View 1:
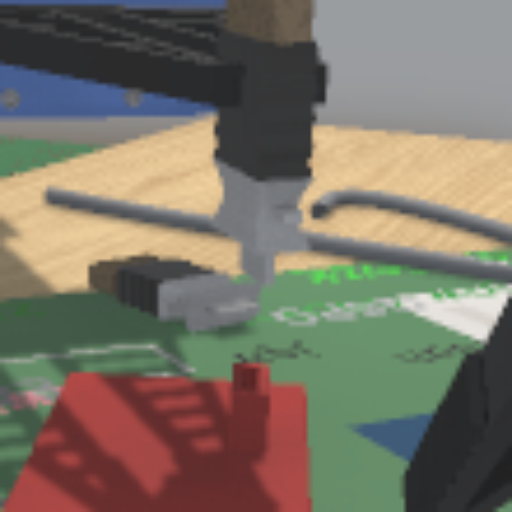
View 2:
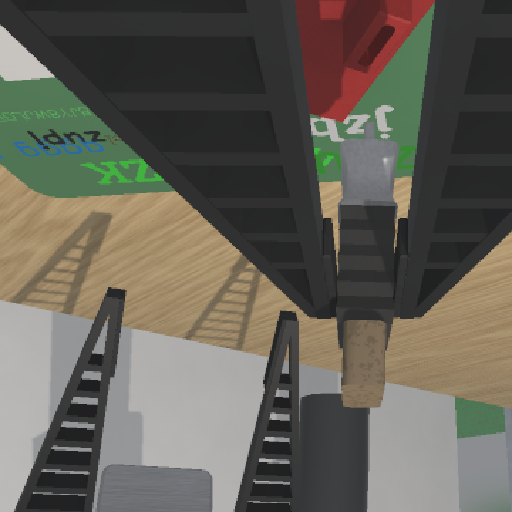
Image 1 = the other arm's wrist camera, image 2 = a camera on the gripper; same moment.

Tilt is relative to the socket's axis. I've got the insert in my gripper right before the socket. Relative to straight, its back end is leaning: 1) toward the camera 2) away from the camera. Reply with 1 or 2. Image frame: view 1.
1
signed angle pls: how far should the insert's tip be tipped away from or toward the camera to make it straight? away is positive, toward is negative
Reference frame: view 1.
-2°
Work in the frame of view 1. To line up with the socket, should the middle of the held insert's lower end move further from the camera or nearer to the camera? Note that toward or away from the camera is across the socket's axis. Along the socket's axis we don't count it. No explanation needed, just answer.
further
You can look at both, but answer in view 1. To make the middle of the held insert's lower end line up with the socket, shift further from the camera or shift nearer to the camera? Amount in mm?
further, 3.3 mm
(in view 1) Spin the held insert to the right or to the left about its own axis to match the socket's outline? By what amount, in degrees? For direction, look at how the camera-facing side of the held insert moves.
left, 24°
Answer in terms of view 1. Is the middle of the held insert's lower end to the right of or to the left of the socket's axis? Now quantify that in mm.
left, 0.2 mm
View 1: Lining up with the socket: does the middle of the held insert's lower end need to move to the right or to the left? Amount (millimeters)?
right, 0.2 mm
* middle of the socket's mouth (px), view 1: [251, 377]
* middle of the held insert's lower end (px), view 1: [256, 277]
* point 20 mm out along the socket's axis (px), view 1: [257, 280]
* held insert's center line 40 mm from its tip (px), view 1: [265, 58]
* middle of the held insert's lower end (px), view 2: [369, 138]
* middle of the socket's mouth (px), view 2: [376, 46]
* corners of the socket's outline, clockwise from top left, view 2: [384, 23], [397, 28], [368, 67], [356, 64]
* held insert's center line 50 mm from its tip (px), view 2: [363, 367]
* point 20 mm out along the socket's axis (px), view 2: [376, 125]
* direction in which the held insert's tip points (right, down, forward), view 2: [0.02, -0.96, 0.29]
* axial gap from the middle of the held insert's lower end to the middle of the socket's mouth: 21.5 mm
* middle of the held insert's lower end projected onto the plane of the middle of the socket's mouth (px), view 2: [368, 55]
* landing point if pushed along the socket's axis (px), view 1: [250, 382]
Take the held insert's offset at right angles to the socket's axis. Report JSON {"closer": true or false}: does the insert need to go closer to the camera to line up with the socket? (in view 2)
{"closer": true}
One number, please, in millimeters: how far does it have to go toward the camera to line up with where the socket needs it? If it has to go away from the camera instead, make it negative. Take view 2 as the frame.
+2.9 mm
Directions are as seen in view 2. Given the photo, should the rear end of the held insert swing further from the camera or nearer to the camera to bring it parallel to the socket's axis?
nearer
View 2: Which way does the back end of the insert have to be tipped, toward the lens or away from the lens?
Toward the lens
